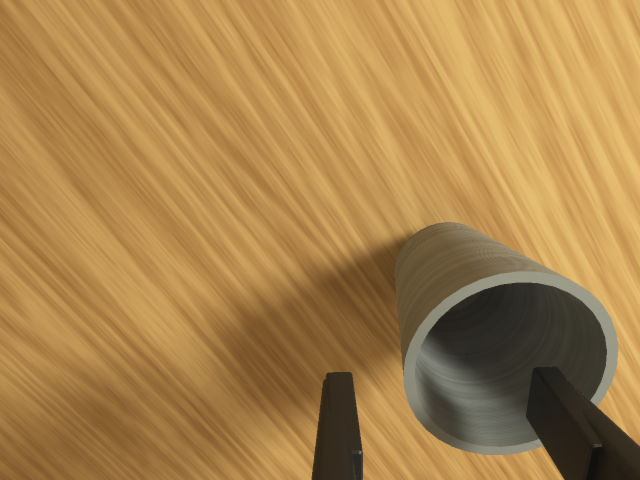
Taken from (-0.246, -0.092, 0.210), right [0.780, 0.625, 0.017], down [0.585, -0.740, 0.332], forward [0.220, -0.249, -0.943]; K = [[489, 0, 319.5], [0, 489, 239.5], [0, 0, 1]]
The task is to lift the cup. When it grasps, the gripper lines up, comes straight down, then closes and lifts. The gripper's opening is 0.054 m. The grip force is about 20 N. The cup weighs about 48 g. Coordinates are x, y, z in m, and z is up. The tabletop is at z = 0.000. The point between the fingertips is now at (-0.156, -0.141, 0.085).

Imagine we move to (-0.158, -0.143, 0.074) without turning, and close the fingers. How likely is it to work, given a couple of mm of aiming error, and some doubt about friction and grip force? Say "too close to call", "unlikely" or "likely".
likely
